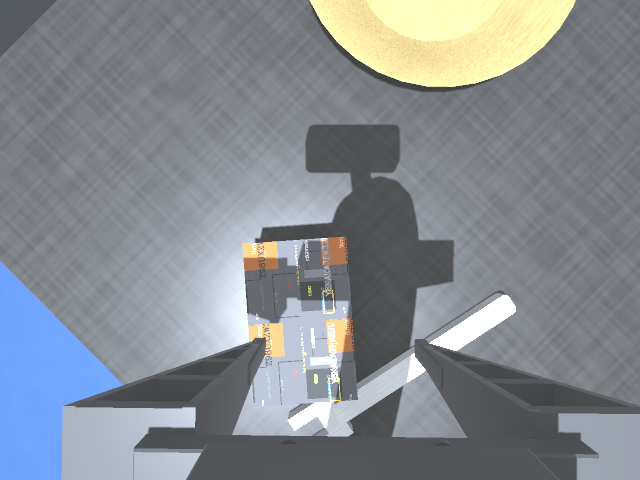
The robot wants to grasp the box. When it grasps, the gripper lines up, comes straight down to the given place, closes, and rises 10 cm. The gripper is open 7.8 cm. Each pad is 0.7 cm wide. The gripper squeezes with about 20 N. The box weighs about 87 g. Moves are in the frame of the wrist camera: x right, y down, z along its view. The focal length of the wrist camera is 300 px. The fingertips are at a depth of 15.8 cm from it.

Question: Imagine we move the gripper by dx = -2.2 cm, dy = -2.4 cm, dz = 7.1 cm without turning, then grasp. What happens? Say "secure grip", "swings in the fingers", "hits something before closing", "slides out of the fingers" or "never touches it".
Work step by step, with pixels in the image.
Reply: Open fingertips: (253, 281) and (355, 282)
Their height above the table: 1.3 cm
Way in: clear.
The fingers overlap it by 3.8 cm from their tips.
Width at the pads: 6.6 cm
Once gripped, the pads press on it head-on.
Weight: about 87 g
Center of mass: (302, 312), 2.0 cm horizontally from the middle of where it's gripped
The pads can hold that.
Answer: secure grip

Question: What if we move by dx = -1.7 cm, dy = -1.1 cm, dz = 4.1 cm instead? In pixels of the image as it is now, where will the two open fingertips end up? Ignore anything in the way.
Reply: (251, 307) and (369, 309)

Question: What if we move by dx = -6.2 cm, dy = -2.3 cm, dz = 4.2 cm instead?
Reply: (184, 289) and (301, 290)

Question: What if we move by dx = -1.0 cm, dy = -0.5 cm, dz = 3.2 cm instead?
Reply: (259, 320) and (383, 321)

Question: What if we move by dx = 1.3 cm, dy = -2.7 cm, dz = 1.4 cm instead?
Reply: (292, 291) and (429, 292)
